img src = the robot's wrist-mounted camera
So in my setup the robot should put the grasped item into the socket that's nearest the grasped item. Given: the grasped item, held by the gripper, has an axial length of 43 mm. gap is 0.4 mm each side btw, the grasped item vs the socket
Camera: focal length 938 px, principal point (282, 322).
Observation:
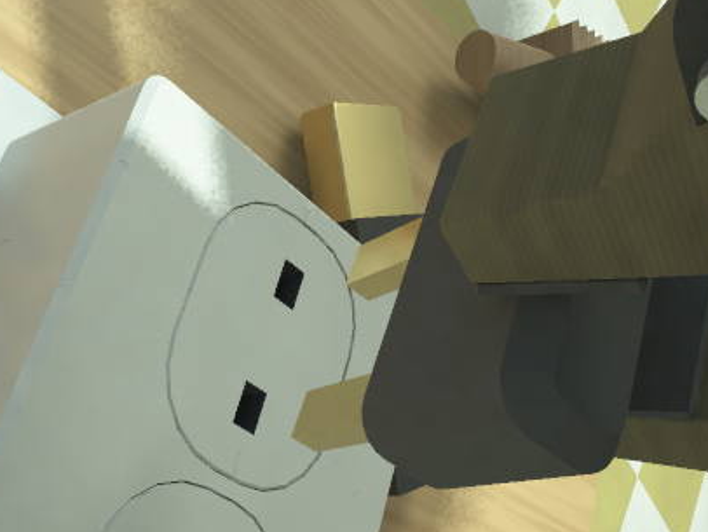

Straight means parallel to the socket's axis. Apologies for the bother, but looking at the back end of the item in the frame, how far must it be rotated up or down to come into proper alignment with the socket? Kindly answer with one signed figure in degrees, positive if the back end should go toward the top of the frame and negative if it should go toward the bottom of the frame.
-8°

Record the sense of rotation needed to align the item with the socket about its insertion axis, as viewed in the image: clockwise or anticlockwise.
anticlockwise

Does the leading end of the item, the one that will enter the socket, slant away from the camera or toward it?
away

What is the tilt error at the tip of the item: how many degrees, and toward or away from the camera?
11° away from the camera

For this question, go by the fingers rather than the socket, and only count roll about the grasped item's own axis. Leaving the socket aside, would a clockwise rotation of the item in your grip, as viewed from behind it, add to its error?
No

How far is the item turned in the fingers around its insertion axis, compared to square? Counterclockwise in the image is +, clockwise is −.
4°

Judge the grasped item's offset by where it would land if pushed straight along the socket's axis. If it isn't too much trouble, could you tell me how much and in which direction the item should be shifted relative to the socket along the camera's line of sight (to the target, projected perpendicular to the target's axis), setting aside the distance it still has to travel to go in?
14.9 mm away from the camera

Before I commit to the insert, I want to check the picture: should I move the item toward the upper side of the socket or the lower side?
Move it toward the upper side in the picture.

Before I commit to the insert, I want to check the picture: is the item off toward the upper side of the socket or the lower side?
It's off toward the lower side in the picture.

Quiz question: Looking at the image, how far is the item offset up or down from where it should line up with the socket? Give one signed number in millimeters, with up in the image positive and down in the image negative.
-1.1 mm
